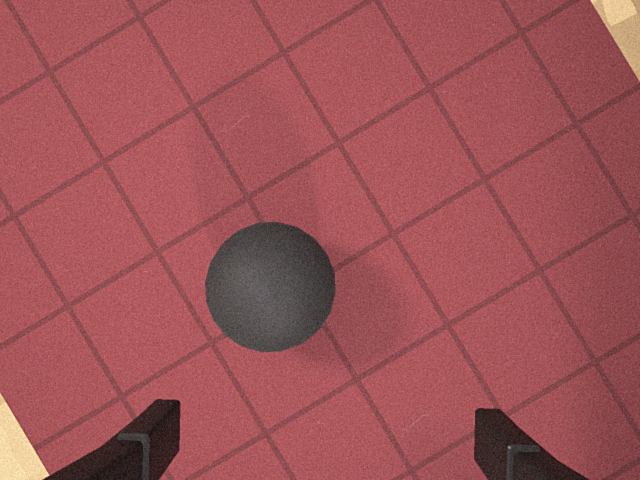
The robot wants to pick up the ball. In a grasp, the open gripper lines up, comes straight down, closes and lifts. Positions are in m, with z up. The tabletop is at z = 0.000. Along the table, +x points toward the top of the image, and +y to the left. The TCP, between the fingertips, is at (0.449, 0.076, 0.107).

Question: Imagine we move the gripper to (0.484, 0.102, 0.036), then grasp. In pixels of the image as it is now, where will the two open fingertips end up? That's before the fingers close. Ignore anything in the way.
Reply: (173, 285) and (365, 290)

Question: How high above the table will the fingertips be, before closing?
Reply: 0.036 m

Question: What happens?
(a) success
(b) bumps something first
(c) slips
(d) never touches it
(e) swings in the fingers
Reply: a
